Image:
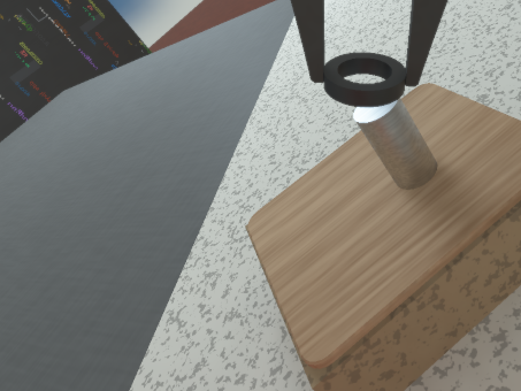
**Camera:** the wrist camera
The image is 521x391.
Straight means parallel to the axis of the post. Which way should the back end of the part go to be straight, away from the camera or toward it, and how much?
Away from the camera, 9 degrees.

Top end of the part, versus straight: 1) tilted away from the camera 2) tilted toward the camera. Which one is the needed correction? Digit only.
1

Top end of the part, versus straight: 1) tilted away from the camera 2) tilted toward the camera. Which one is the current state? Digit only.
2

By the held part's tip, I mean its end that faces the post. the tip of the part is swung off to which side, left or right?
left
